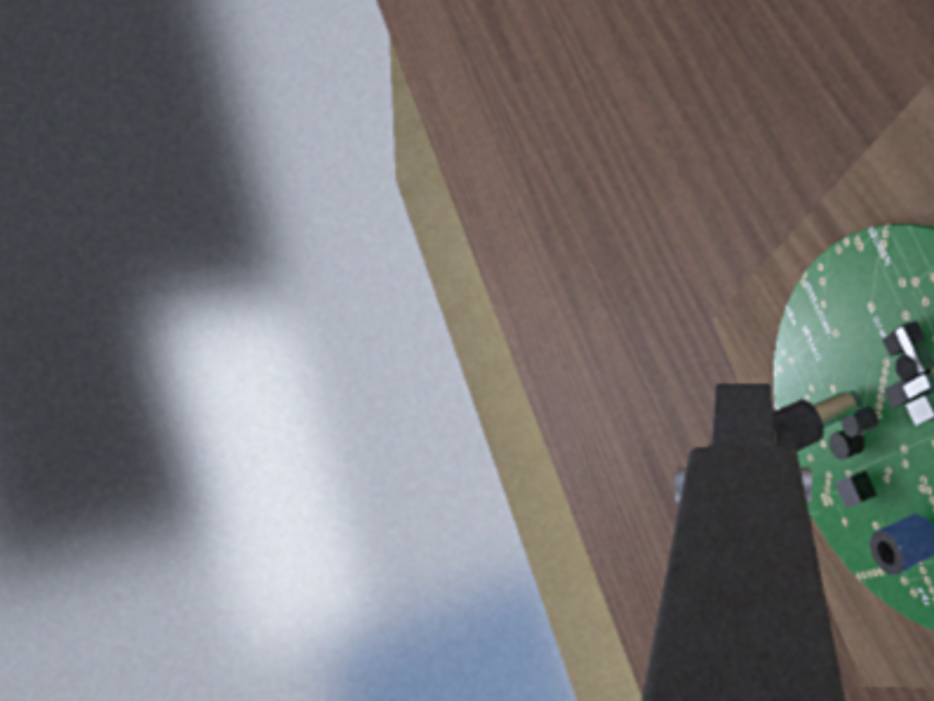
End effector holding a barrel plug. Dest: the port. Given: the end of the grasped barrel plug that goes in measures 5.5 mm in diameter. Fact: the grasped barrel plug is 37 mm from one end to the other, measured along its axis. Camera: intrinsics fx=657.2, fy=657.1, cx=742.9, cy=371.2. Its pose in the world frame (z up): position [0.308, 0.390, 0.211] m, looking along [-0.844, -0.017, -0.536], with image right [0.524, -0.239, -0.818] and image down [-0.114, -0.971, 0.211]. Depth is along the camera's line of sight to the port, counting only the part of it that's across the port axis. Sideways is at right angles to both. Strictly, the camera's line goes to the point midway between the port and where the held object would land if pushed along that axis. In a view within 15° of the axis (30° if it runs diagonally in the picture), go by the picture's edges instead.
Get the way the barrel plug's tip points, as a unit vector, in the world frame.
[0.13, 0.12, -0.98]

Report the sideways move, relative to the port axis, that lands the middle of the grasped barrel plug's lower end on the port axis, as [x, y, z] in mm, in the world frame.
[-8.0, -37.4, 0.0]

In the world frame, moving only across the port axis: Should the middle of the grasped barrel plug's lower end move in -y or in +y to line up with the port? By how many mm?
37.4 mm -y

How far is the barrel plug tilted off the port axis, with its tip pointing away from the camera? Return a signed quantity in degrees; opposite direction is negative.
-9

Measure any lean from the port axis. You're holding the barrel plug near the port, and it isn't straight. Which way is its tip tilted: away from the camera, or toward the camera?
toward

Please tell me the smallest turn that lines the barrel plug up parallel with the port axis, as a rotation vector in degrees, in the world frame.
[-7, 8, 0]

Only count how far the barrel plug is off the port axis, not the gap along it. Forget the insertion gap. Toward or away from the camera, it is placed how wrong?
Too much toward the camera

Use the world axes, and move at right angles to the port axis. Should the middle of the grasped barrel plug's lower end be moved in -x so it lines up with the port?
yes
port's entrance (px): (886, 553)
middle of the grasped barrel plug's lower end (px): (850, 401)
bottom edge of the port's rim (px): (891, 565)
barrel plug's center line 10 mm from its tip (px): (813, 418)
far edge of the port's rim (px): (878, 555)
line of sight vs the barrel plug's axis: 58°
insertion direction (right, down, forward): [0.82, -0.21, 0.54]
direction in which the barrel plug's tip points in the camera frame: [0.85, -0.34, 0.41]
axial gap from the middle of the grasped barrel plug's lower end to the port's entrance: 6.5 mm
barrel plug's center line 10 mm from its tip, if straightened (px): (815, 412)
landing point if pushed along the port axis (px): (872, 394)
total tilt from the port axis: 10°
